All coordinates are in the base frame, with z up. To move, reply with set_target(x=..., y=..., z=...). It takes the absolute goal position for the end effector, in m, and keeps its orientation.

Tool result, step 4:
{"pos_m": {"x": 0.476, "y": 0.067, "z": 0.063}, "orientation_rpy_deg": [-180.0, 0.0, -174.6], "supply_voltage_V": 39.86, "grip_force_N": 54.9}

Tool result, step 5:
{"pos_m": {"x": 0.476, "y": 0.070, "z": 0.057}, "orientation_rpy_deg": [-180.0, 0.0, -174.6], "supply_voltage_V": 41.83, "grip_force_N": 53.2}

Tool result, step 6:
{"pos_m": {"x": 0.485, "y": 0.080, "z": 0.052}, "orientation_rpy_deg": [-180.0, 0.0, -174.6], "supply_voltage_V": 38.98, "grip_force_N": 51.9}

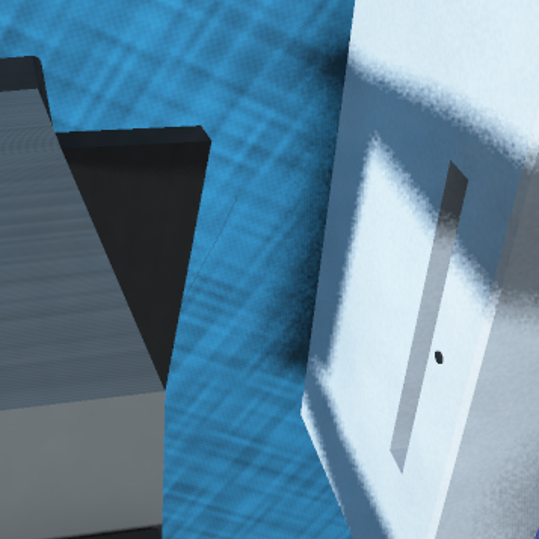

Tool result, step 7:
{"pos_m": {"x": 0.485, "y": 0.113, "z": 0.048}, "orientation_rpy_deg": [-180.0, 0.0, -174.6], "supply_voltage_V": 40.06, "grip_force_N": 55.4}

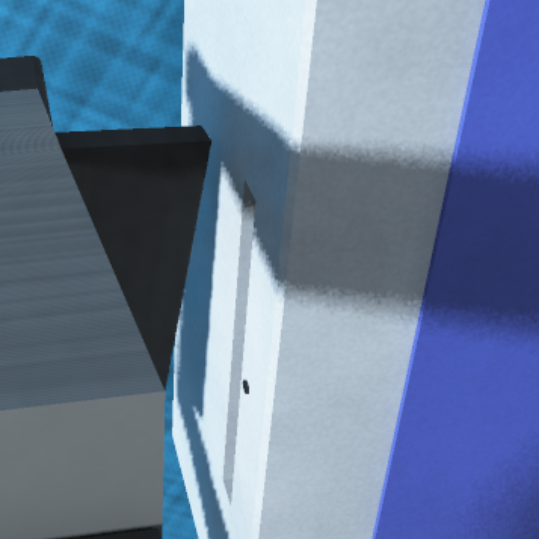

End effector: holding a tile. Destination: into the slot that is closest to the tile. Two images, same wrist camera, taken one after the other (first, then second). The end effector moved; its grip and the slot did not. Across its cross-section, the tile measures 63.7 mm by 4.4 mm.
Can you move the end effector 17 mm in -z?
set_target(x=0.485, y=0.113, z=0.031)
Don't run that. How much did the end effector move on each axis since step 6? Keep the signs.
{"x": 0.000, "y": 0.033, "z": -0.004}
